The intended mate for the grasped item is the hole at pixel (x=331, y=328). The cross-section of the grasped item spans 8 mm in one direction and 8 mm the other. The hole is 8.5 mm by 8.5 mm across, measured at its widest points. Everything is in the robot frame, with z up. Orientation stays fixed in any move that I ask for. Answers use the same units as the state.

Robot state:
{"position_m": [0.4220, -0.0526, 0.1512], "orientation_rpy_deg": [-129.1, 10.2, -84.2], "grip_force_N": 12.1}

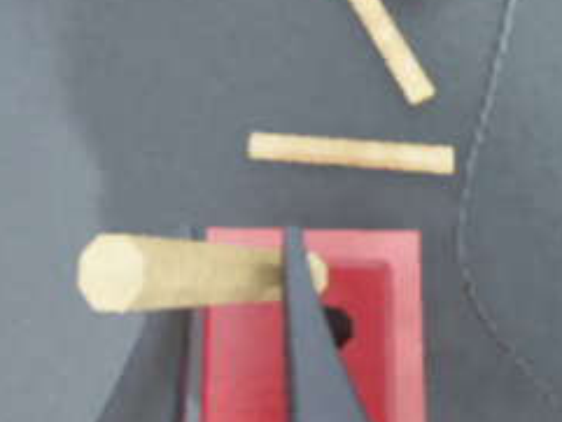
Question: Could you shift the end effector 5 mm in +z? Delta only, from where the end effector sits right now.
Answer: [0.0000, 0.0000, 0.0050]
